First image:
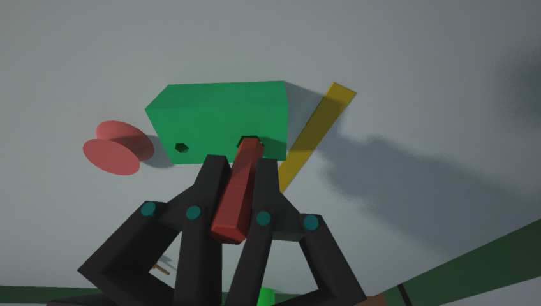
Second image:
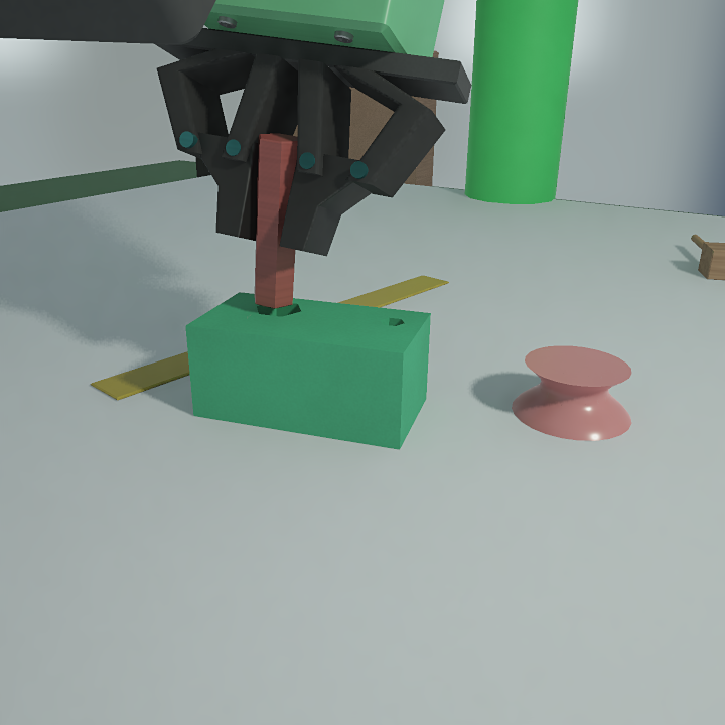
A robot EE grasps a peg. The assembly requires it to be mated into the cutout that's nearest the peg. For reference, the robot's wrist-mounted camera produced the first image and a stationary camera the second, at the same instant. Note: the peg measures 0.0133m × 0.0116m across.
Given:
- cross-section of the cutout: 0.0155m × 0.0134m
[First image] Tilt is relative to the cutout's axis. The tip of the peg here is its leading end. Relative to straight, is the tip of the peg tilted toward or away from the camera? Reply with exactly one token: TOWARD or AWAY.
AWAY
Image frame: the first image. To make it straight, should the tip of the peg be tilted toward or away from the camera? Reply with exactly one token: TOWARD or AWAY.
TOWARD
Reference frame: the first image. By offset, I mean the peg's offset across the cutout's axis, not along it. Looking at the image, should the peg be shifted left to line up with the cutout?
Yes
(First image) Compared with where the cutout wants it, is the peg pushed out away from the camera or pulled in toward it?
Pulled in
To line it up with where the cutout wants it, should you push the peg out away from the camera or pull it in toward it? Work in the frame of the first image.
Push out
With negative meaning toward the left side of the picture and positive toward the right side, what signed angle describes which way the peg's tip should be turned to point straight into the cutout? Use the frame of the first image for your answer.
-6.2°
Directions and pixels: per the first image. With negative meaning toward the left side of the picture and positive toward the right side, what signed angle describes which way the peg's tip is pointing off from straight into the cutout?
+6.2°
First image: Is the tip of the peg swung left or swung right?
It's swung right.
